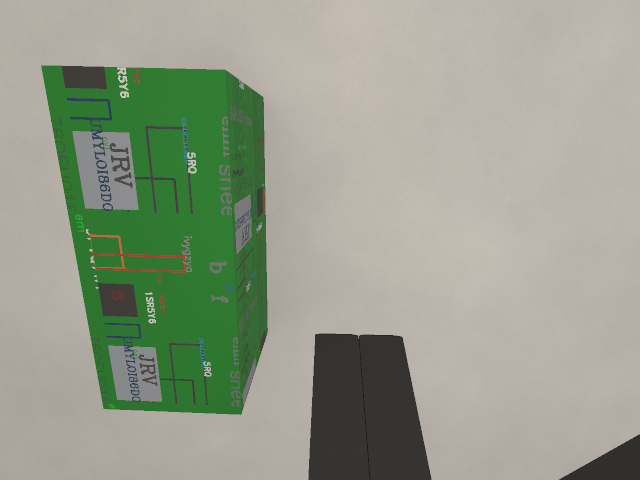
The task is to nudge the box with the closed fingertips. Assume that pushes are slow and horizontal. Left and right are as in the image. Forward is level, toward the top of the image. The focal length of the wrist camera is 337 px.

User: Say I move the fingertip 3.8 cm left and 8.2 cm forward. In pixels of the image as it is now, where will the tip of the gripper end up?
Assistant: (215, 69)

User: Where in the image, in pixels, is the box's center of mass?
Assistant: (189, 240)

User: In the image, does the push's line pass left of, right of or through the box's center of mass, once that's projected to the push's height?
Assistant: Right of it

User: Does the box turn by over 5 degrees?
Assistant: Yes.

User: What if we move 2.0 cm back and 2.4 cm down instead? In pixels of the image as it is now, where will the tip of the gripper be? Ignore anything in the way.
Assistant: (349, 360)

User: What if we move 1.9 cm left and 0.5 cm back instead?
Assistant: (296, 366)
